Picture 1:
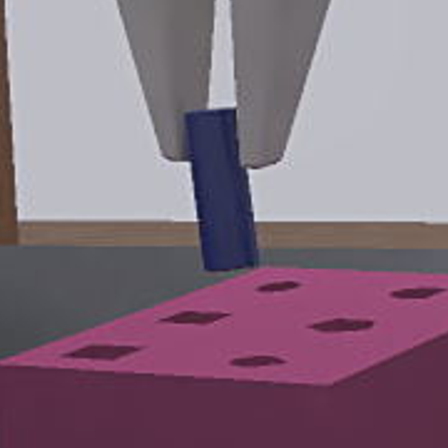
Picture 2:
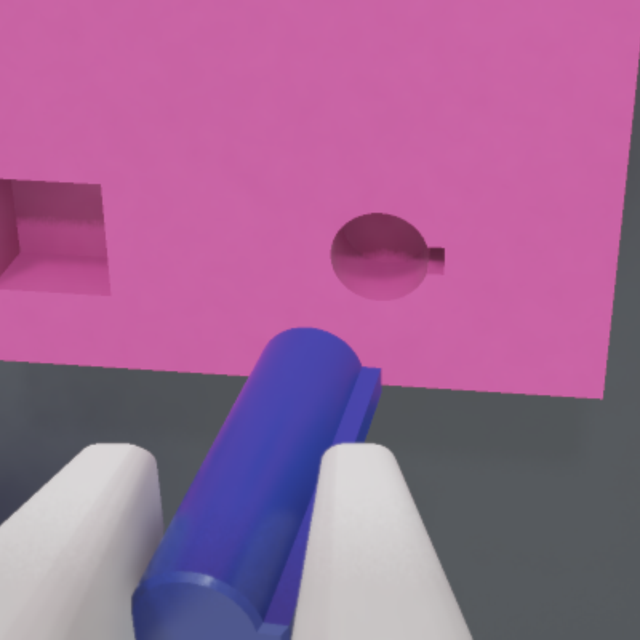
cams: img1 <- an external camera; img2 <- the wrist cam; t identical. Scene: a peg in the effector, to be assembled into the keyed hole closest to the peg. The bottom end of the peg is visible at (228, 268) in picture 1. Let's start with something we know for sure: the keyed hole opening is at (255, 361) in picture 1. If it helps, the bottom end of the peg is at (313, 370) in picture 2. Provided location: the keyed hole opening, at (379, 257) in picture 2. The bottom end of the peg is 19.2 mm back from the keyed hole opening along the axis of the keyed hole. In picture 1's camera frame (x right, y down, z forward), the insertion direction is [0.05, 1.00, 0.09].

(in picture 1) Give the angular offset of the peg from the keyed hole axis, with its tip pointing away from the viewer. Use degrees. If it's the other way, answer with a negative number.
-3
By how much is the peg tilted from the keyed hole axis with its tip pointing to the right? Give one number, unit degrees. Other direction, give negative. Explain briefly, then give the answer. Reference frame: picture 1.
Tip at (228, 268)
30 mm back along its center line: (209, 120)
If it were straight, that would be at (220, 119)
The difference has a component of 11.9 px to the left
At about 4.99 px/mm, that's 11.9 / 4.99 = 2.4 mm
Its tail end leans asin(2.4 / 30) = 5° that way, so its tip points to the right
So: 5
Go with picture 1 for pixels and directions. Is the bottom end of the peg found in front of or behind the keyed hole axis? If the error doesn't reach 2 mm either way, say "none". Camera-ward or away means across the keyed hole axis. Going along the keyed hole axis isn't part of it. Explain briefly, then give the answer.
Picture 1: tip at (228, 268), keyed hole at (255, 361)
Picture 2: tip at (313, 370), keyed hole at (379, 257)
Let g be the gap along the axis, d the offset away from picture 1's camera, and s the offset to the right in picture 1
s ≈ -4.4 mm
In picture 1 it looks 18.9 mm out along the axis: 0.98 g + 0.2 d = 18.9
In picture 2 it looks 11.5 mm out along the axis: 0.49 g - 0.66 d - 0.57 s = 11.5
Solving: g = 19.2 mm, d = 0.6 mm
So: none
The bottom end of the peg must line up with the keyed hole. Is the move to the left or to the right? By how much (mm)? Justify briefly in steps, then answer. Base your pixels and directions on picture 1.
Tip at (228, 268), keyed hole at (255, 361)
Gap along the axis ≈ 19.2 mm
Pushed straight in, it lands at (233, 362)
Its miss has a component of 21.9 px to the left
Scale that way ≈ 4.96 px/mm
Offset = 21.9 / 4.96 = 4.4 mm
So: right, 4.4 mm
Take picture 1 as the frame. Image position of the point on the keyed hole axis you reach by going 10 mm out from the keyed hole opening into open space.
(252, 312)
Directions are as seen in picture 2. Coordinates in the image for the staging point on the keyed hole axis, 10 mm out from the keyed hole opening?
(368, 306)
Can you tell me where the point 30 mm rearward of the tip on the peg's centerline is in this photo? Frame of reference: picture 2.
(204, 611)
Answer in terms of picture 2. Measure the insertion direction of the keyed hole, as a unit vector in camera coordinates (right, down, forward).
[0.07, -0.40, 0.91]
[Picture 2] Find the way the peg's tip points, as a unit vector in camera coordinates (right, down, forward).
[0.16, -0.39, 0.91]
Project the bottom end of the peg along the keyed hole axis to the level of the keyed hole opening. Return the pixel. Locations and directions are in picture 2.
(341, 269)
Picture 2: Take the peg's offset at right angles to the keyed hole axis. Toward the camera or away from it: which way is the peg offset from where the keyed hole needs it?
Away
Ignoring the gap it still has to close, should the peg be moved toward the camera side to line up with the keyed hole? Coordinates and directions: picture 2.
Yes
